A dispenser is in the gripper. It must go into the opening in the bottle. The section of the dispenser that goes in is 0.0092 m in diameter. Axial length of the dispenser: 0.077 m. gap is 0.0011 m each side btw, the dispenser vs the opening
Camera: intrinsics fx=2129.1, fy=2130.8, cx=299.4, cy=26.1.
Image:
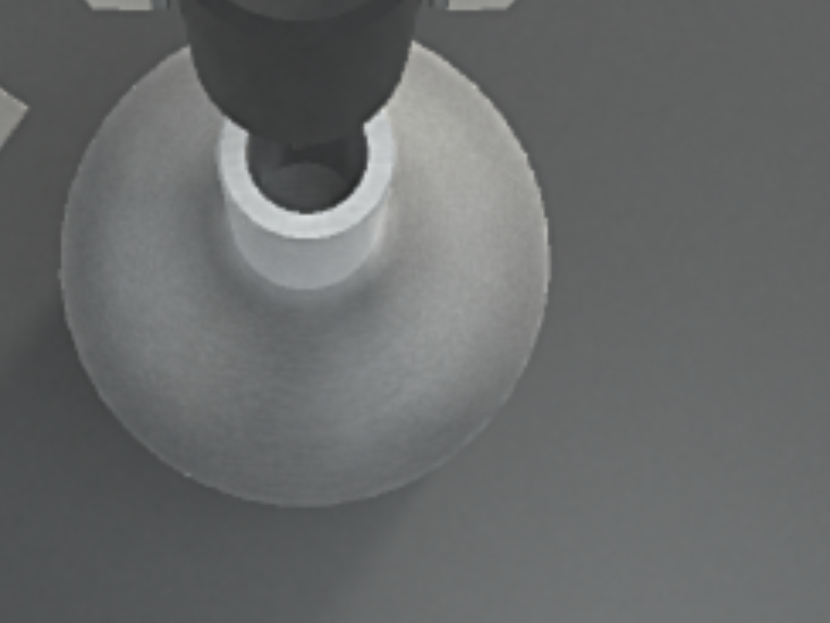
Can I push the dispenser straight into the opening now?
Yes. It's lined up and straight, so push it straight in.
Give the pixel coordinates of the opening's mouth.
(306, 152)
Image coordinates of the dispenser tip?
(299, 139)
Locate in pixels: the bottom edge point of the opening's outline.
(307, 213)
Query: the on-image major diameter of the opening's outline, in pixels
124 px
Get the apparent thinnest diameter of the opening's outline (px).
121 px
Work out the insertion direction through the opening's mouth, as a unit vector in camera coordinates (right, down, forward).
[0.00, 0.22, 0.98]
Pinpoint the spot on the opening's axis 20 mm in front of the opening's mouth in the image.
(307, 113)
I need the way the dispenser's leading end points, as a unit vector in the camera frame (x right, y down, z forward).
[0.00, 0.22, 0.98]
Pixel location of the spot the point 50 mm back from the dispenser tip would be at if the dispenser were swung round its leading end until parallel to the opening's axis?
(300, 13)
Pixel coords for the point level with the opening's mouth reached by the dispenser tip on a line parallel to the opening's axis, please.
(299, 149)
